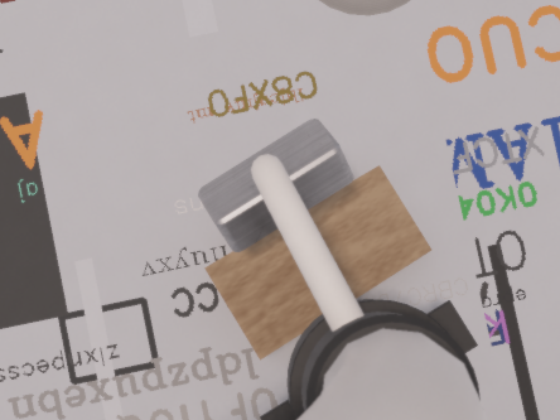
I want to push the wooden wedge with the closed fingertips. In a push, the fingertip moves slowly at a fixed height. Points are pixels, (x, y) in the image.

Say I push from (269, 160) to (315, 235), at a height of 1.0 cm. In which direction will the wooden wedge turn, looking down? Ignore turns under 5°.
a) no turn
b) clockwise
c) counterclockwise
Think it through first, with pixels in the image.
In the image, it goes mostly down.
The center of mass is at (296, 274).
The push's line passes right of the center of mass.
Pushing down, right of the center of mass, turns it clockwise.
Answer: b
